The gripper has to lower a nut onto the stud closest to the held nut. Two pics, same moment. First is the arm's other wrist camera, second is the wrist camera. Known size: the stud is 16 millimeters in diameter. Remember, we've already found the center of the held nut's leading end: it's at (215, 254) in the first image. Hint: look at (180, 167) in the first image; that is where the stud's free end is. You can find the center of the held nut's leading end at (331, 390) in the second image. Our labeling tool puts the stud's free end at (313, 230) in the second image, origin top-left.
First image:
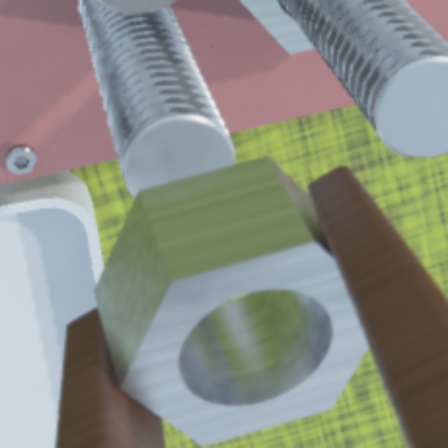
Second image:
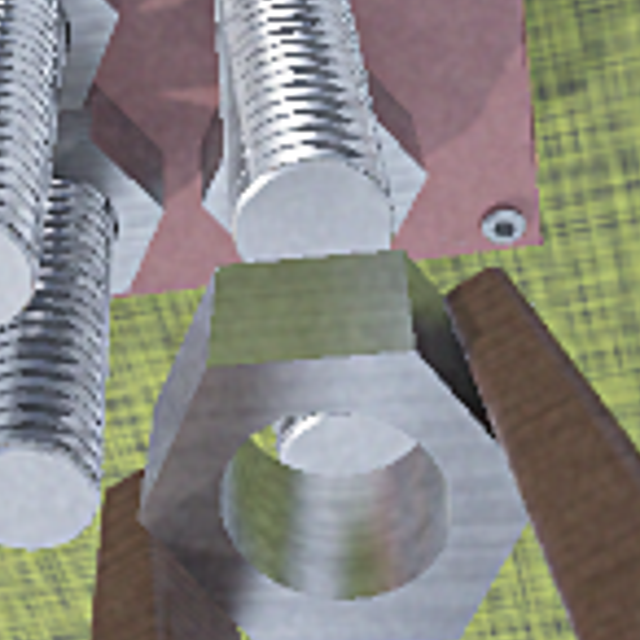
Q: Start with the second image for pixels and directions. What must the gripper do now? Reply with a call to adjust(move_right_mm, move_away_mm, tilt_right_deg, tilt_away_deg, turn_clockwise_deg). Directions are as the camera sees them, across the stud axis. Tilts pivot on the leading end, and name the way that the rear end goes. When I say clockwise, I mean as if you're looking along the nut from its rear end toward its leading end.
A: adjust(0.4, -0.7, 4, 9, 0)
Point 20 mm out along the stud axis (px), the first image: (214, 262)
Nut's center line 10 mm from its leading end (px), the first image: (244, 322)
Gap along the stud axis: 19.5 mm
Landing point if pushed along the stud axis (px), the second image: (309, 236)
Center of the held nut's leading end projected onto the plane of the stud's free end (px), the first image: (182, 162)
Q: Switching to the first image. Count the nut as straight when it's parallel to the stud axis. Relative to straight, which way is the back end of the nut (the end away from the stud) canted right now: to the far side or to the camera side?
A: Far side
